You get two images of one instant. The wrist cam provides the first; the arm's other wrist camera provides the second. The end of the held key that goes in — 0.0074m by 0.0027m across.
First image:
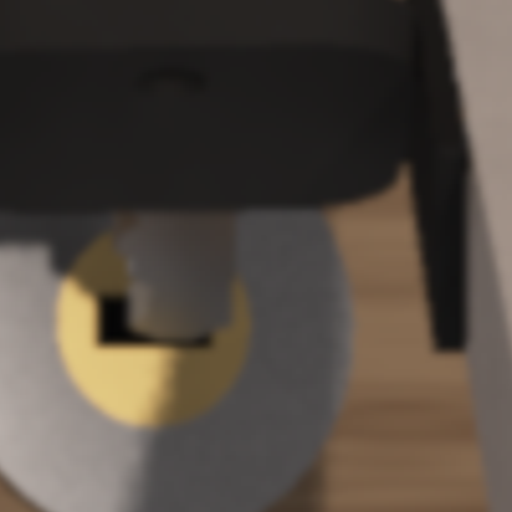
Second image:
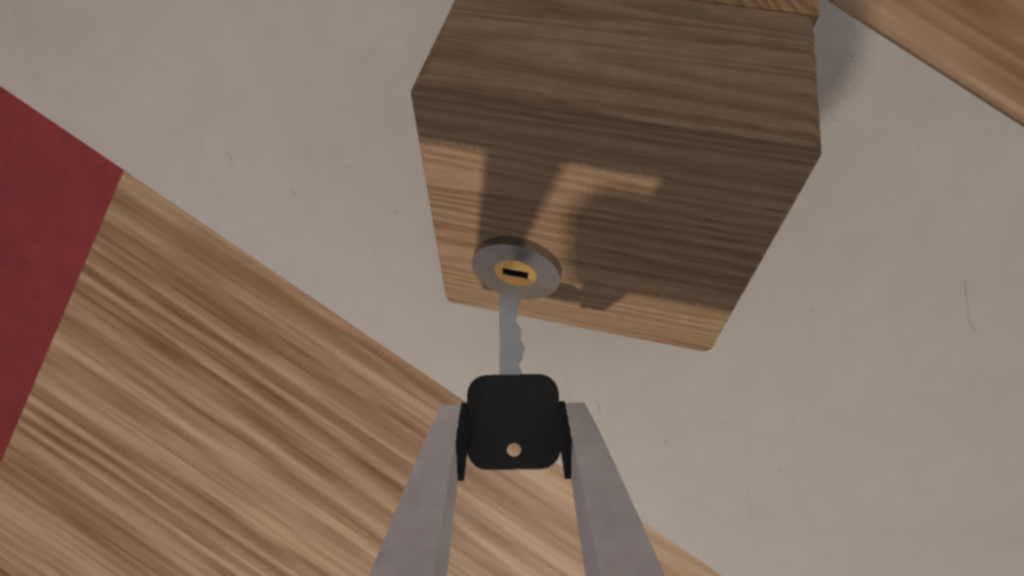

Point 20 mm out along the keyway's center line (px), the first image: (229, 296)
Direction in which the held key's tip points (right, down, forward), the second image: [-0.02, -0.93, 0.36]

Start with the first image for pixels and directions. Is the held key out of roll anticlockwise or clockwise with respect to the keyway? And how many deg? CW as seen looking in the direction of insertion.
1 deg clockwise
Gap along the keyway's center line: 6.2 mm
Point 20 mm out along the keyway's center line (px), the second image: (500, 327)
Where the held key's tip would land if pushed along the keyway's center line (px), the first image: (154, 326)
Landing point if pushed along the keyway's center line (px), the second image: (515, 272)
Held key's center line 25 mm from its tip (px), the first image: (173, 192)
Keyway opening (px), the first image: (154, 322)
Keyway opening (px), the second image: (515, 273)
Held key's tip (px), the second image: (511, 288)

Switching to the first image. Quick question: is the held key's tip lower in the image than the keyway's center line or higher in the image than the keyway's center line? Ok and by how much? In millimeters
0.3 mm lower
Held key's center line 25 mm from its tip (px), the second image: (512, 369)

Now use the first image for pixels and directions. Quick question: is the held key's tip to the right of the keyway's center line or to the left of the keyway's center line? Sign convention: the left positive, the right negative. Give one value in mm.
0.0
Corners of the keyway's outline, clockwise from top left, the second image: (502, 267), (528, 272), (528, 278), (502, 274)
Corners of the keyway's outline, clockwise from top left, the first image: (95, 295), (212, 296), (213, 349), (95, 348)

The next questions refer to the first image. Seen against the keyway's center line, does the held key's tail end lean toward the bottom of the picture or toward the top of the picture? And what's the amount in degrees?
12 deg up

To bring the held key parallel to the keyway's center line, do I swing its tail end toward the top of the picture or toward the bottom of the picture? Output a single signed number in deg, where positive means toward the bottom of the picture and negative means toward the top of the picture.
12
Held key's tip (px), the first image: (175, 319)
